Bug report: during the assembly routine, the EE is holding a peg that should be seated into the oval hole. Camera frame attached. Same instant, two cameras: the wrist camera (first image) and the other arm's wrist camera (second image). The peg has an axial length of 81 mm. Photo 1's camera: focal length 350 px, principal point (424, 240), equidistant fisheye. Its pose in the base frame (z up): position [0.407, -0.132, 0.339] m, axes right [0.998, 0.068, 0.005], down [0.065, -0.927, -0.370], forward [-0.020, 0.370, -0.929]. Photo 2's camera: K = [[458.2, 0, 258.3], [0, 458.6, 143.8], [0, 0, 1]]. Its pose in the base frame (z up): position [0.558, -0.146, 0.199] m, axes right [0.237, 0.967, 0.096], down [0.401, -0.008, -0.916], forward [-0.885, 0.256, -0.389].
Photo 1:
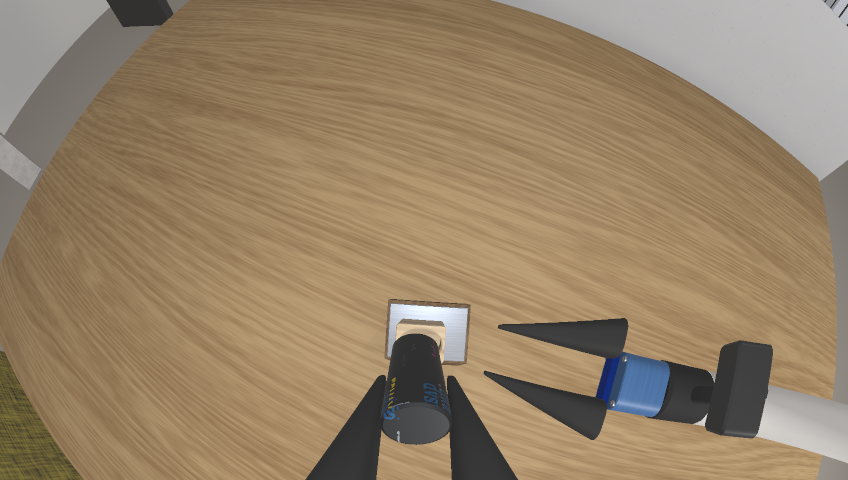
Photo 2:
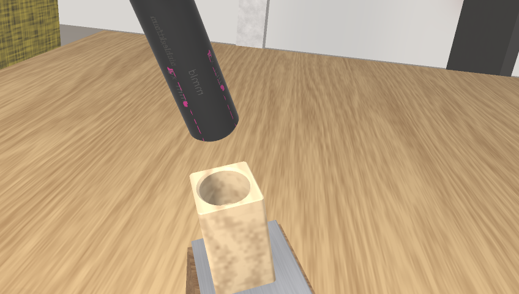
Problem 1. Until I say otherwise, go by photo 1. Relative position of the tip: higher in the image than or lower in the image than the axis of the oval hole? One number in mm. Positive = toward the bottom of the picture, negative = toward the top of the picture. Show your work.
Tip at (415, 348), oval hole at (420, 343)
Gap along the axis ≈ 24.1 mm
Pushed straight in, it lands at (416, 342)
Its miss has a component of 1.4 px toward the top of the picture
Scale that way ≈ 1.54 px/mm
Offset = 1.4 / 1.54 = 0.9 mm
Answer: -0.9

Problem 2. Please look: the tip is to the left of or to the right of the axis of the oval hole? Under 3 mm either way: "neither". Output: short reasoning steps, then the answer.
Tip at (415, 348), oval hole at (420, 343)
Gap along the axis ≈ 24.1 mm
Pushed straight in, it lands at (416, 342)
Its miss has a component of 3.3 px to the left
Scale that way ≈ 1.57 px/mm
Offset = 3.3 / 1.57 = 2.1 mm
Answer: neither

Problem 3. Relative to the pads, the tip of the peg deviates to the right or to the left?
left

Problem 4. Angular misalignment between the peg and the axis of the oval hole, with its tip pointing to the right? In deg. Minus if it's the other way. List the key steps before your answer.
Tip at (415, 348)
50 mm back along its center line: (415, 387)
If it were straight, that would be at (411, 366)
The difference has a component of 4.3 px to the right
At about 2.33 px/mm, that's 4.3 / 2.33 = 1.8 mm
Its back end leans asin(1.8 / 50) = 2° that way, so its tip points to the left
Answer: -2

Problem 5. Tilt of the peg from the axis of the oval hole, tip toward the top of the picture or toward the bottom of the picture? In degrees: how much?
up, 11°

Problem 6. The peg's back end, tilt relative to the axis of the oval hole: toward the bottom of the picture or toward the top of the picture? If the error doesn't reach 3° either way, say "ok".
down
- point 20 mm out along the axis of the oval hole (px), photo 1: (419, 348)
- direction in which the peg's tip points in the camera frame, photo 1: [-0.03, -0.05, 1.00]
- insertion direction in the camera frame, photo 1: [0.01, 0.15, 0.99]
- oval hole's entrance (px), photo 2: (224, 185)
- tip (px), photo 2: (214, 125)
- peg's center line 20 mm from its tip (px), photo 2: (194, 77)
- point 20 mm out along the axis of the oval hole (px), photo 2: (215, 138)
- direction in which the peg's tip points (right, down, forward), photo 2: [0.30, 0.81, 0.50]
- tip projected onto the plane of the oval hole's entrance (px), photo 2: (225, 181)
